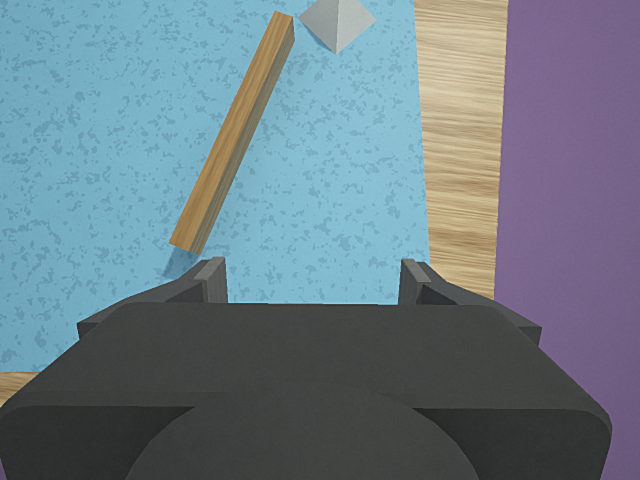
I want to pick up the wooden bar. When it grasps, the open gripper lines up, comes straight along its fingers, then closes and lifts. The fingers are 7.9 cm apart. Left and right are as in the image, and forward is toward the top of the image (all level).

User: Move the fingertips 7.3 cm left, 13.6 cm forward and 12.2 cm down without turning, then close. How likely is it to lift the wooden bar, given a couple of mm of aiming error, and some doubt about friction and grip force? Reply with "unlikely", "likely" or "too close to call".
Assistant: unlikely

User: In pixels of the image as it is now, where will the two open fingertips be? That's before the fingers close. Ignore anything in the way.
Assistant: (184, 129) and (276, 130)

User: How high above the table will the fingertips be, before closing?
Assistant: 3.6 cm
